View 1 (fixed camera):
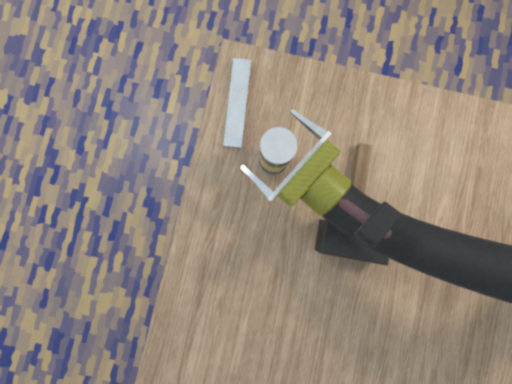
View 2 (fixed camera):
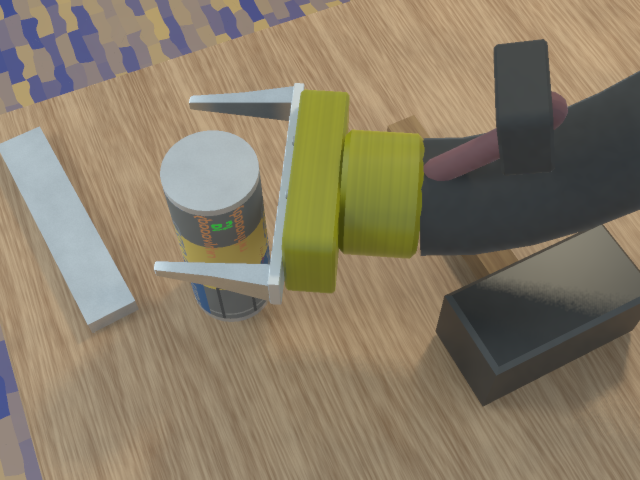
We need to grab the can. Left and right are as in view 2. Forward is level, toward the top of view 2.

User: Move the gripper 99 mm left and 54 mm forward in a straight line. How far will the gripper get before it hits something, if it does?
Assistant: About 15 mm
